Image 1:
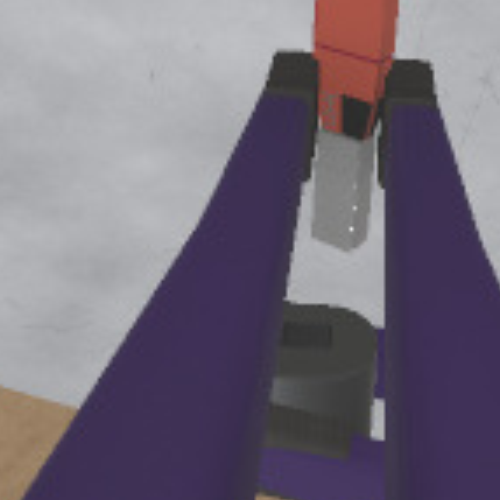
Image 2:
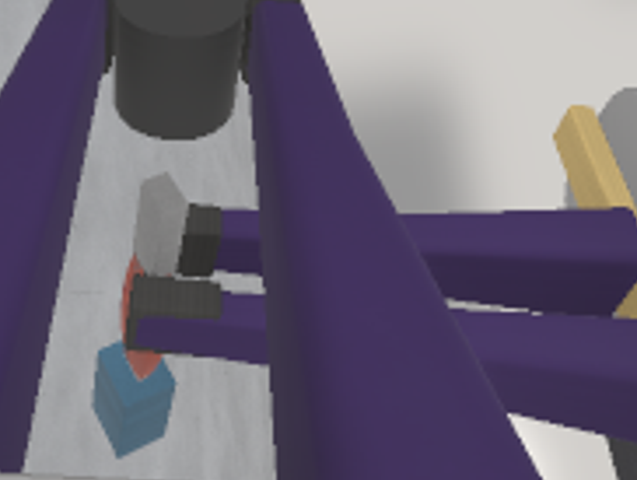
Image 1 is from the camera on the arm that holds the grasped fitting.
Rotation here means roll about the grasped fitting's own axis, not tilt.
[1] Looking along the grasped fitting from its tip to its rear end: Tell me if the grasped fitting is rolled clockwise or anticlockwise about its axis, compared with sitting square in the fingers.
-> anticlockwise

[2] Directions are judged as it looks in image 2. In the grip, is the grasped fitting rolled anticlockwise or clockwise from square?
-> anticlockwise

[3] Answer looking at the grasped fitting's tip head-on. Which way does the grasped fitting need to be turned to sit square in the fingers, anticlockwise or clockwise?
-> clockwise

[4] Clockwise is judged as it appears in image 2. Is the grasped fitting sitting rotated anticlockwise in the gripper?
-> yes
